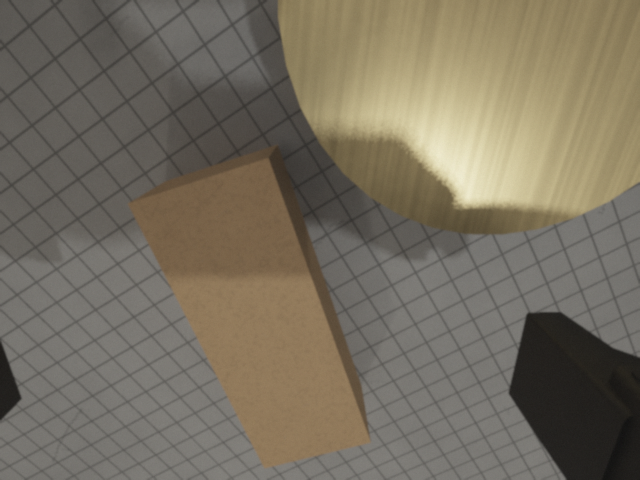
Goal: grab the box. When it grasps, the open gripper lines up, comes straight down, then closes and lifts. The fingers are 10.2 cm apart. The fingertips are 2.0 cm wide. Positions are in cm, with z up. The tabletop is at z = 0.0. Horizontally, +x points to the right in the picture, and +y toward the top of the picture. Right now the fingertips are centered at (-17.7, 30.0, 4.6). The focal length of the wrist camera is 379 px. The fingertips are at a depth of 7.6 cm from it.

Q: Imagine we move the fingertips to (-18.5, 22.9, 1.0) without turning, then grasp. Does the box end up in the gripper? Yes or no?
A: No

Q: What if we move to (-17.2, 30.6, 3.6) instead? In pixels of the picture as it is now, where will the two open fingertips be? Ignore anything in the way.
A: (58, 304) and (522, 301)
